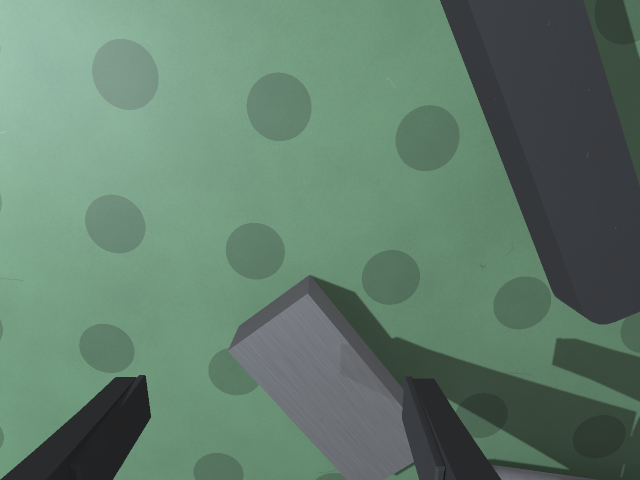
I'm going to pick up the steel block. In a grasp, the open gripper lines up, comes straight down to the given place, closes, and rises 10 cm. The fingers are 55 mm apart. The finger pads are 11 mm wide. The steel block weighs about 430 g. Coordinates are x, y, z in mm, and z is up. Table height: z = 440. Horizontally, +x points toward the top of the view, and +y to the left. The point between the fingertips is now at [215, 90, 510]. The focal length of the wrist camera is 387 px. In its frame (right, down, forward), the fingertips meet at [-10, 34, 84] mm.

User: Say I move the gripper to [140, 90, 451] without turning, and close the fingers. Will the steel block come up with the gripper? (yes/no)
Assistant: no

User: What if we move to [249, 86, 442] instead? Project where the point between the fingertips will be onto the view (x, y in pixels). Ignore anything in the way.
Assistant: [306, 196]

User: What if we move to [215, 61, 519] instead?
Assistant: [420, 428]

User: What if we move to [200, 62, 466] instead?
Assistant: [376, 351]

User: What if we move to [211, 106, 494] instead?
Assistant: [223, 373]

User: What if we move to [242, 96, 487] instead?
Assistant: [260, 250]

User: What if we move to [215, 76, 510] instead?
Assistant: [341, 396]

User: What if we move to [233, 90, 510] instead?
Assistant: [273, 321]
